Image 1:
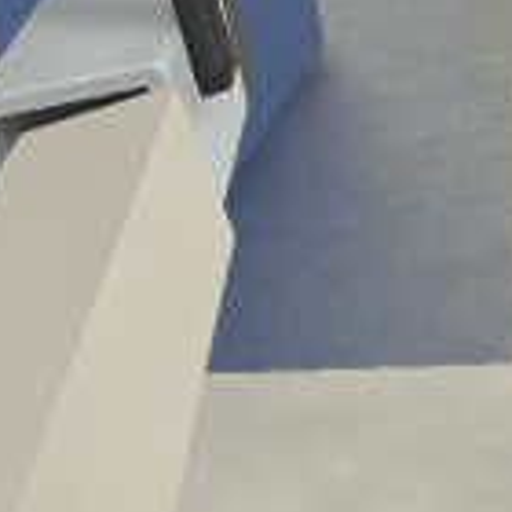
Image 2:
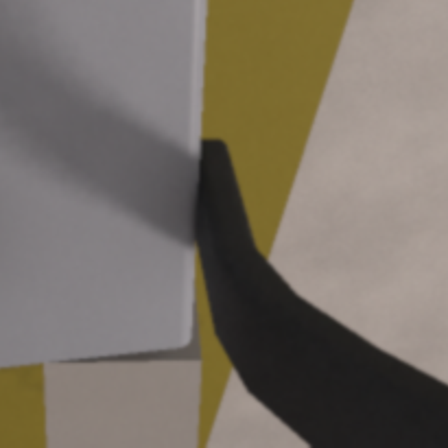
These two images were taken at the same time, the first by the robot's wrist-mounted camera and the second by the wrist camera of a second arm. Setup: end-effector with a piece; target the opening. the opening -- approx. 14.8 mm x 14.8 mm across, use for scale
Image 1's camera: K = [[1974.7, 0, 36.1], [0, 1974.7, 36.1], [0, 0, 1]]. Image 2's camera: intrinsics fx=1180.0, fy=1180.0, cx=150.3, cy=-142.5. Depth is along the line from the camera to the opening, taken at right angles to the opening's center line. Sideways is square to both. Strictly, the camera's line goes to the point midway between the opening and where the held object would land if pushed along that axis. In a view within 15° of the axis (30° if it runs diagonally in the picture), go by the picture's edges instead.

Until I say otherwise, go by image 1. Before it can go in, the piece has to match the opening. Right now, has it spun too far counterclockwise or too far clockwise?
counterclockwise

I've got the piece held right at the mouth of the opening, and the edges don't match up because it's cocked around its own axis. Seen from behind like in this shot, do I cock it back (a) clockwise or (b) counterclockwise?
a

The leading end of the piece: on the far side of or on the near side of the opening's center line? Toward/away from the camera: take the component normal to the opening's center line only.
Near side

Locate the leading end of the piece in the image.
[127, 185]

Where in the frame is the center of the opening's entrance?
[88, 181]

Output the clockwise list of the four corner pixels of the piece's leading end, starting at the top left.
[20, 134], [176, 84], [234, 236], [79, 283]

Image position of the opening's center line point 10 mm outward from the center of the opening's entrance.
[70, 221]

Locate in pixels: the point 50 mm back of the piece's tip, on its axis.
[21, 454]

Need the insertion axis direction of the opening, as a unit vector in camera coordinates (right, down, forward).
[0.17, -0.26, 0.95]

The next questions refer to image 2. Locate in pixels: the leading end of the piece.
[121, 299]

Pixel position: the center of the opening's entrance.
[79, 279]

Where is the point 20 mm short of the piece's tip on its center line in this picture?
[120, 436]

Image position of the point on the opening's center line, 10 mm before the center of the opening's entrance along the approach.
[81, 352]

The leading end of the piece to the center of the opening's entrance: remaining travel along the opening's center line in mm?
3.3 mm

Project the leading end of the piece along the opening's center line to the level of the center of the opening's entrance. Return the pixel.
[121, 274]

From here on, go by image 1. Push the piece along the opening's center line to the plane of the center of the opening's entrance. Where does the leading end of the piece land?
[132, 173]

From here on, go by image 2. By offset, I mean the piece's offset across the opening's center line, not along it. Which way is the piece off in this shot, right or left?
It's off to the right.

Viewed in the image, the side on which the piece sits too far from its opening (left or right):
Right
